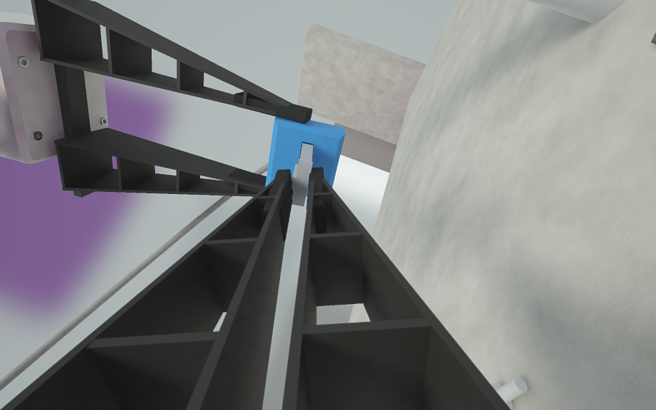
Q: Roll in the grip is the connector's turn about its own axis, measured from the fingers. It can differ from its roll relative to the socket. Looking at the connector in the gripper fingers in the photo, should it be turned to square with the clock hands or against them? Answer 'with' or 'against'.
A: against

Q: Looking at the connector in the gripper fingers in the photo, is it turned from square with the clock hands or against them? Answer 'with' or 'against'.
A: with

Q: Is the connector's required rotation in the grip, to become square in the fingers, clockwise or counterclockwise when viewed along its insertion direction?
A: Counterclockwise
